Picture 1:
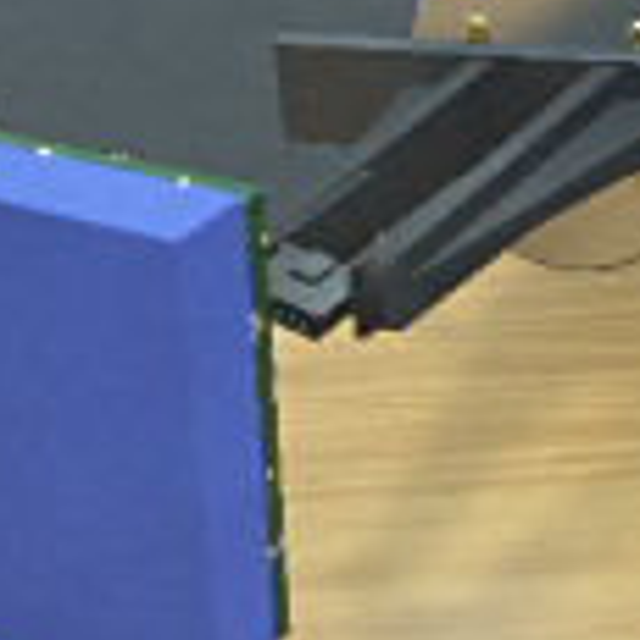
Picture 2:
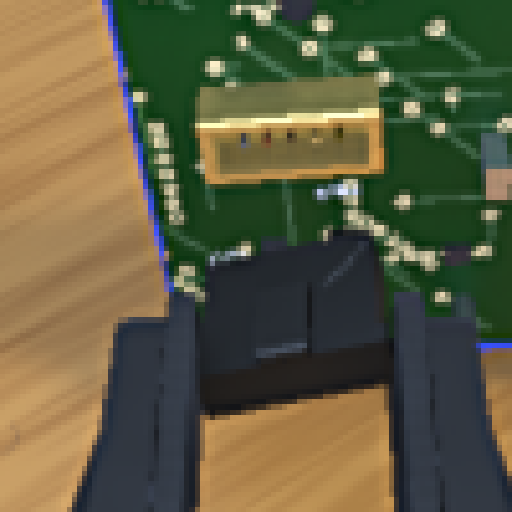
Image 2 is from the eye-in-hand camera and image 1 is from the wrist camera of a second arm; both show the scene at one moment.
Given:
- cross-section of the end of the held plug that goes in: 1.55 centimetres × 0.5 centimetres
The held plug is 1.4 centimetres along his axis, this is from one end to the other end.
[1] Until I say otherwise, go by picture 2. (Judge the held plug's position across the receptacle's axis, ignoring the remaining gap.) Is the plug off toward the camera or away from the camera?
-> toward the camera
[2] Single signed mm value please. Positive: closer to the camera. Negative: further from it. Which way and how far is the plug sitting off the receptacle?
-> 2.0
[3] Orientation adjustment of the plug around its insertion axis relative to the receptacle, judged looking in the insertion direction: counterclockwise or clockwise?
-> clockwise
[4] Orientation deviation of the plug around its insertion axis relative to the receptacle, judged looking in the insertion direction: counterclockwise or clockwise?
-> counterclockwise
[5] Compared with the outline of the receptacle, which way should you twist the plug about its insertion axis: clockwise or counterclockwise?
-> Twist it clockwise.
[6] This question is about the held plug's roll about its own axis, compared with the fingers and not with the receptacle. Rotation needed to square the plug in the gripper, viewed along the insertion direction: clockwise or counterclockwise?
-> Clockwise
